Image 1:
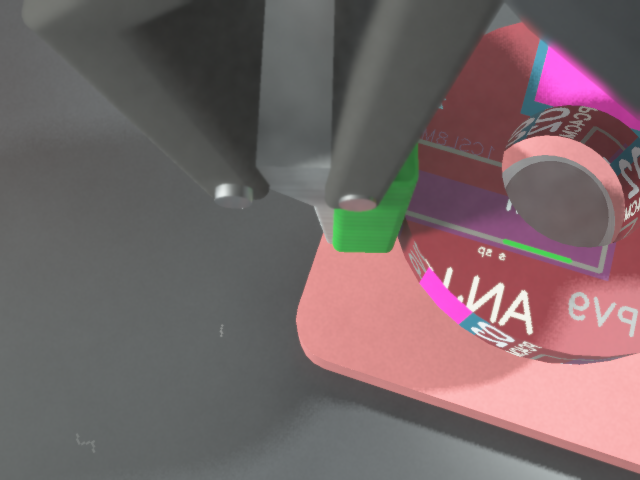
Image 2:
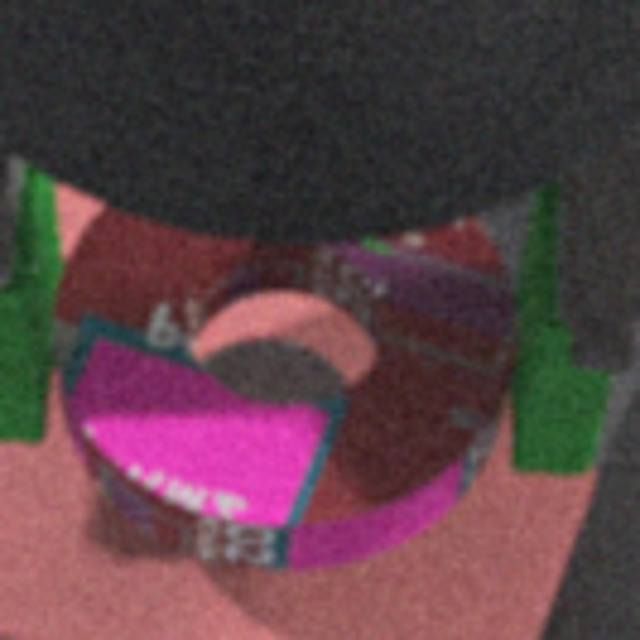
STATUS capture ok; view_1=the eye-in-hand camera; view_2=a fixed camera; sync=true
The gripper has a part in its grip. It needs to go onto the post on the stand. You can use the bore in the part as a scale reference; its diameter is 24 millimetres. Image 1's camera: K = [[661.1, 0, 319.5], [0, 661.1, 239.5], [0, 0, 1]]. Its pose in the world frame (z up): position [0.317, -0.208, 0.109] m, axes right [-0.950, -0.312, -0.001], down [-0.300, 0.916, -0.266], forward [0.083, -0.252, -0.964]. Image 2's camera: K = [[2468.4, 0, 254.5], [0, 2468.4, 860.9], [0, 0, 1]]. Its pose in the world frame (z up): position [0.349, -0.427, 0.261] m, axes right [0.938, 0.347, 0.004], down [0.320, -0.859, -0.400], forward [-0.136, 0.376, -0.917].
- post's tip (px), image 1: (555,210)
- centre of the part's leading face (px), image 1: (554,198)
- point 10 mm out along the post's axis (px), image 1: (575,192)
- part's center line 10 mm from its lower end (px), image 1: (576,176)
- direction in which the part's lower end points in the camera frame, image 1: [0.01, 0.29, 0.96]
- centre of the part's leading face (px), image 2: (283,373)
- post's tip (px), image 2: (264,403)
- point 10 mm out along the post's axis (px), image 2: (265,357)
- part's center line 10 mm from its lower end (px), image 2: (285,327)
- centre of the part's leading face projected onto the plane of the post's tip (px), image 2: (282,403)
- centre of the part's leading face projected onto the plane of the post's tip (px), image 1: (542,210)
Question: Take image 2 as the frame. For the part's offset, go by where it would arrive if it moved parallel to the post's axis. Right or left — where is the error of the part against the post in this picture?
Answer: Right
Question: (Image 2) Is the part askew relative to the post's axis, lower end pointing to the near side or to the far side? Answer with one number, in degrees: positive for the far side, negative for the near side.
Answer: 1
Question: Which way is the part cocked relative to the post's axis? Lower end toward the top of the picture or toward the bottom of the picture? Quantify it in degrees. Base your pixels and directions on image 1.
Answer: 1 deg down
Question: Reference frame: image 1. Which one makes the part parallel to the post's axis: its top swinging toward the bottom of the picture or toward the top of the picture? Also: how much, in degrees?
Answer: 1 deg down
